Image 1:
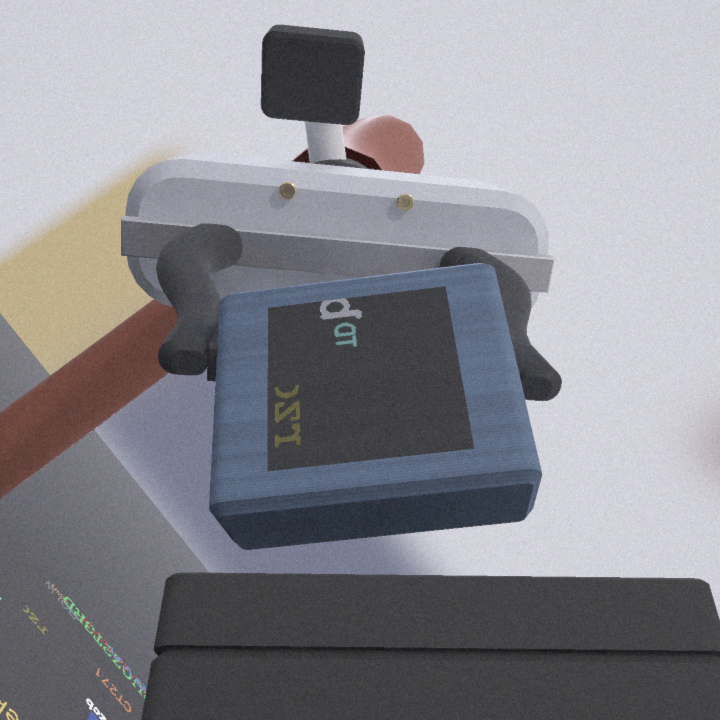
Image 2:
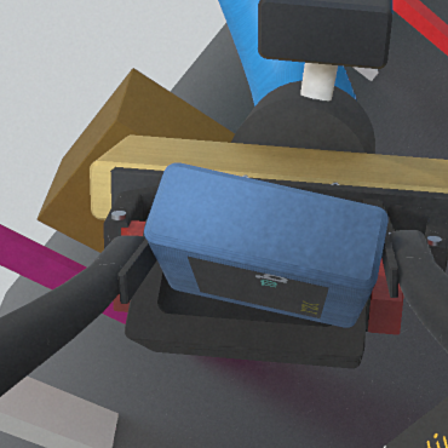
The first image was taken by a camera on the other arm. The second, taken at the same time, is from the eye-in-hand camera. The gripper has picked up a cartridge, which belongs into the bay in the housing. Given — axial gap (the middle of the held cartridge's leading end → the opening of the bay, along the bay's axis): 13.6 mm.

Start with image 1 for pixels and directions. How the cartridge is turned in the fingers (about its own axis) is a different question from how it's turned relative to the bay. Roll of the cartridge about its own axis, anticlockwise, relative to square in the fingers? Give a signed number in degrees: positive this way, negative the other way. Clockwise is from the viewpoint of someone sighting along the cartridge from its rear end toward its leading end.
-13
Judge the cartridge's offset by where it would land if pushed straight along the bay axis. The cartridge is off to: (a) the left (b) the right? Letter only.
a
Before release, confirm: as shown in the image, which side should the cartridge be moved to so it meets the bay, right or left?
Right
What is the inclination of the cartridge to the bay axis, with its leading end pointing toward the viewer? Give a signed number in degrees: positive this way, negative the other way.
-3
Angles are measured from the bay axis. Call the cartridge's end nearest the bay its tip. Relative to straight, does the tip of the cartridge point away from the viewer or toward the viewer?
away
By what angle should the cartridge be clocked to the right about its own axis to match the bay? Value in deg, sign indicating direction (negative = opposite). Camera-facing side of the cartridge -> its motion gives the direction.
7
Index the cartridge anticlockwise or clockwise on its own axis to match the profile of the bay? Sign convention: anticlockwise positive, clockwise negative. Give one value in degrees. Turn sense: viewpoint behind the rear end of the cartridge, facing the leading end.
7
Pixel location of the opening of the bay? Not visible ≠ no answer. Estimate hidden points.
[426, 619]
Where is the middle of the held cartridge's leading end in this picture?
[378, 519]
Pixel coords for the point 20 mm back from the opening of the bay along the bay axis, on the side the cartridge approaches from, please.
[419, 476]
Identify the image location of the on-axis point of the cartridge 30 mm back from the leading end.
[362, 342]
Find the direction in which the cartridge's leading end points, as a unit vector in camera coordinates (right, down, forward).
[0.07, 0.83, -0.55]
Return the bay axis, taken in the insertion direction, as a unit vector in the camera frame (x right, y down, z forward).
[-0.01, 0.80, -0.60]
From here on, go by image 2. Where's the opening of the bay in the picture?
[251, 284]
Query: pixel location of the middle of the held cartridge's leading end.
[269, 275]
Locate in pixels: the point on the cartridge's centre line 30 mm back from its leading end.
[268, 235]
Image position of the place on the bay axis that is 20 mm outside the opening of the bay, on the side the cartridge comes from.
[241, 265]
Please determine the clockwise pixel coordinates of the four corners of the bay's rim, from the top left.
[168, 242], [343, 256], [337, 327], [155, 312]
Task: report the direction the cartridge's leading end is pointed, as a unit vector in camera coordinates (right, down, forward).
[-0.09, 0.42, 0.90]
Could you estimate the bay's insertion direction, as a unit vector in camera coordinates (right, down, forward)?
[-0.01, 0.38, 0.93]
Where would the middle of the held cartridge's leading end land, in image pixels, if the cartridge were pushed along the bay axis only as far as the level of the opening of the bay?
[273, 287]
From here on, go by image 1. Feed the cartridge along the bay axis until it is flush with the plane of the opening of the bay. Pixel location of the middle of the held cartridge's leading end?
[379, 619]
